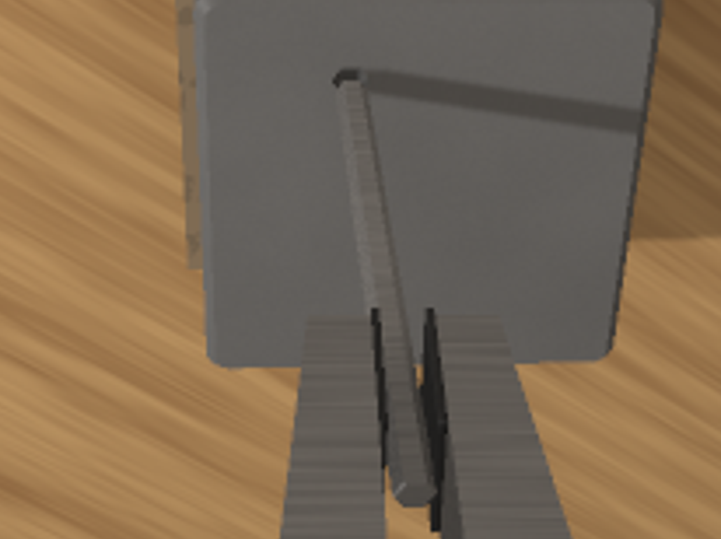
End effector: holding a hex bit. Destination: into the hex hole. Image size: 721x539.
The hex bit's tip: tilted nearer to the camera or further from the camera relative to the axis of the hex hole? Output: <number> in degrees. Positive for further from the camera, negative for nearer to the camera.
-1
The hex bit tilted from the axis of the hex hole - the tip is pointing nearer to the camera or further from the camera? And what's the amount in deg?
nearer, 1°
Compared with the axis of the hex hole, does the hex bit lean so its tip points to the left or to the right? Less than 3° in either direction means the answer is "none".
none
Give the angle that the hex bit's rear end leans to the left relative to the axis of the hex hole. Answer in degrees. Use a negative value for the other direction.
-2
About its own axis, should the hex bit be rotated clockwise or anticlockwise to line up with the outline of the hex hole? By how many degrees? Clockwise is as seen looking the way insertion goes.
Unclear from this view: probably between 22° clockwise and 10° anticlockwise. A closer look or another angle would help.
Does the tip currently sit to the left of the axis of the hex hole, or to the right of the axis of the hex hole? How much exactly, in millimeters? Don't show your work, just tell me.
0 mm
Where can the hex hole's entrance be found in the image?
(350,81)
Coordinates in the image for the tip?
(351,90)
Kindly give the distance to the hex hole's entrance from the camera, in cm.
19.2 cm
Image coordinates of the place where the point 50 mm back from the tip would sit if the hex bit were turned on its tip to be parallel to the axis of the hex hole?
(381,383)
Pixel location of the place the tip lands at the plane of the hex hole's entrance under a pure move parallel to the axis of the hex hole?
(350,77)
